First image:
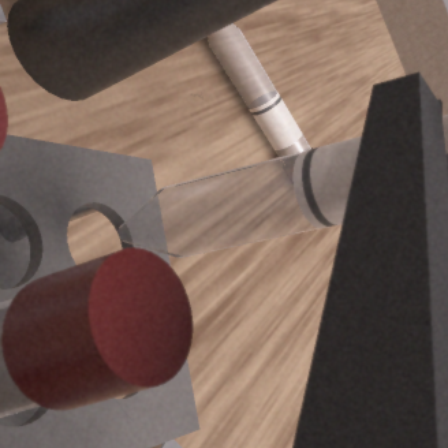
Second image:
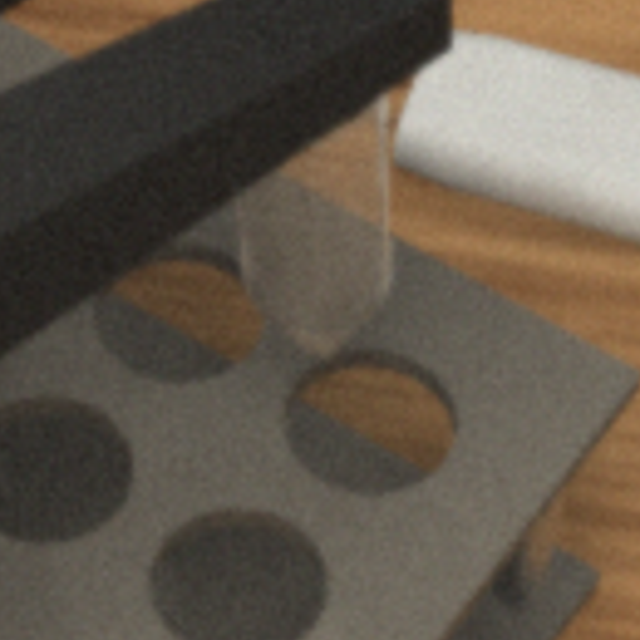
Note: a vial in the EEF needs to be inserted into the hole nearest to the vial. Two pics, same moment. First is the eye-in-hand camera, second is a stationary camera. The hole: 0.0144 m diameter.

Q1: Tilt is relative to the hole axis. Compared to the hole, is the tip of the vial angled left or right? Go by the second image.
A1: Right.
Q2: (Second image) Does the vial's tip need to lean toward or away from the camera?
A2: It needs to lean toward the camera.
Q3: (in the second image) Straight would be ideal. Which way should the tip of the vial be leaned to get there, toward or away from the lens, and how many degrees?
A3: Toward the lens, 4°
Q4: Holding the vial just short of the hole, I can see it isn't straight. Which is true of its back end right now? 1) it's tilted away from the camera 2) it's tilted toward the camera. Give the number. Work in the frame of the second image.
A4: 2
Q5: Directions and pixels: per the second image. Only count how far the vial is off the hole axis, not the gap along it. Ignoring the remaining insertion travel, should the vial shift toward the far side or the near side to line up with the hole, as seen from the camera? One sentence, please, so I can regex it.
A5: It should shift toward the near side.
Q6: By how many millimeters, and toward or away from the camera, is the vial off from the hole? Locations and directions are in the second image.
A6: 1.3 mm away from the camera.
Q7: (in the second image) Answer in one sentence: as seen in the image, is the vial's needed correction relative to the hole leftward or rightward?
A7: Its needed correction is rightward.
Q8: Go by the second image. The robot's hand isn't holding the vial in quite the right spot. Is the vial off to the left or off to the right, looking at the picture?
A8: It's off to the left.
